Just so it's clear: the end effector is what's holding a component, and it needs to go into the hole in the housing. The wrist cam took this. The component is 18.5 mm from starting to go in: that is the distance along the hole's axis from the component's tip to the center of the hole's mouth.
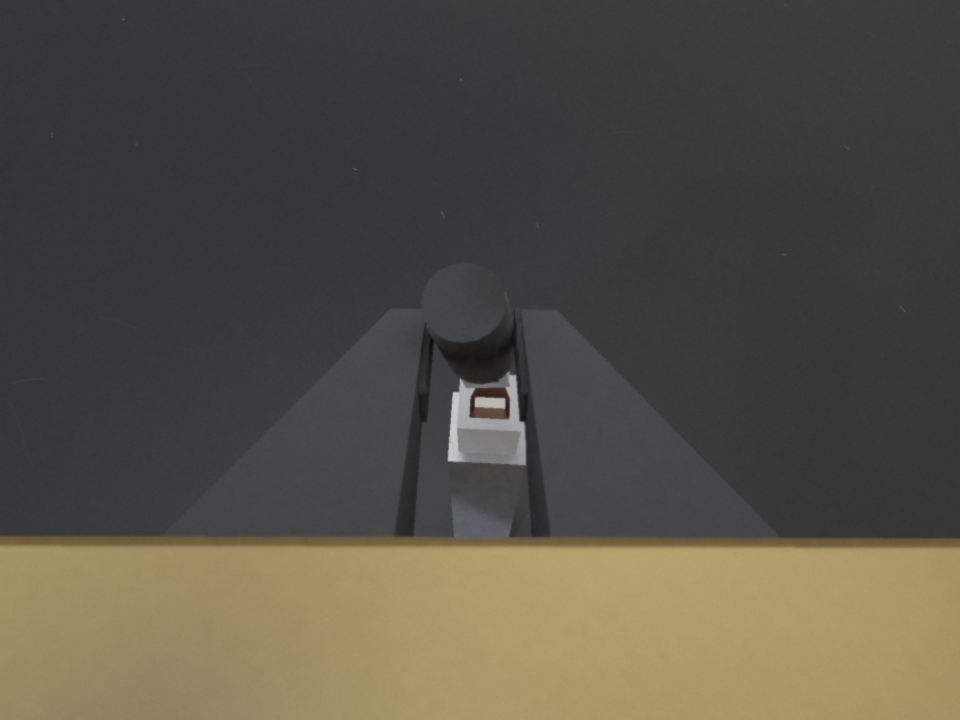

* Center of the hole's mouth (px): [490, 401]
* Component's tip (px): [487, 368]
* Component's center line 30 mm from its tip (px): [469, 317]
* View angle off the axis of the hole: 22 deg
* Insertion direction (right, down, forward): [-0.01, 0.43, 0.90]
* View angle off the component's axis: 14 deg
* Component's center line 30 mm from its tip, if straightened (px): [492, 278]
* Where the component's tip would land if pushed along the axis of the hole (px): [485, 405]
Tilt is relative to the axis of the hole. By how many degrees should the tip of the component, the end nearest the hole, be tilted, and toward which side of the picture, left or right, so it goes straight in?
6° to the left
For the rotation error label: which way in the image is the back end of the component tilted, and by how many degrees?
Left, 6°
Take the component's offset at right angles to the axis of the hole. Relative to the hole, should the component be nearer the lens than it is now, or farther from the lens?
Farther
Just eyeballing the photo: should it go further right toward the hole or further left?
It should go further right.
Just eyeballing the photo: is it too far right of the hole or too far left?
It's too far left.
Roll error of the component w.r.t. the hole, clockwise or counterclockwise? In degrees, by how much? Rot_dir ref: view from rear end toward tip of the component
Counterclockwise, 3 deg
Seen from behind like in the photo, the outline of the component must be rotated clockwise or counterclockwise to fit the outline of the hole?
clockwise
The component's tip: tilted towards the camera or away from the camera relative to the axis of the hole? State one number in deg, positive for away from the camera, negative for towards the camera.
12
